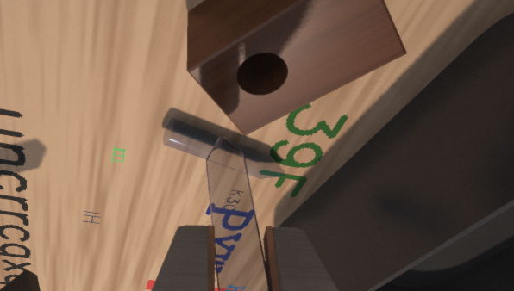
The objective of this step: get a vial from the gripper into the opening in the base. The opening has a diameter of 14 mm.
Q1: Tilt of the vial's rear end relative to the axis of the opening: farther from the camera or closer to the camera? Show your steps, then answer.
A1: If it were straight, the vial would be seen about 44° from end-on
It's seen about 39° from end-on
Its rear end leans 44 - 39 = 5° closer to the camera, so its leading end points farther from the camera
=> closer
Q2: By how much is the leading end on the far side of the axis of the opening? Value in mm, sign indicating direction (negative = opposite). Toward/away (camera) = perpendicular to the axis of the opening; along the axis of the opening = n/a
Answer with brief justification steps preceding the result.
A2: Leading end at [222, 140], opening at [262, 74]
Gap along the axis ≈ 7.0 mm
Pushed straight in, it lands at [221, 124]
Its miss has a component of 43.3 px farther from the camera
Scale that way ≈ 2.71 px/mm
Offset = 43.3 / 2.71 = 16.0 mm
=> 16.0
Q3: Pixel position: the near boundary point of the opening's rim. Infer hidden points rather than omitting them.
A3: [260, 53]
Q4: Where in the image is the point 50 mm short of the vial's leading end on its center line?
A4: [243, 285]
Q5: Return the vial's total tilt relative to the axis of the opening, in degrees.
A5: 6°
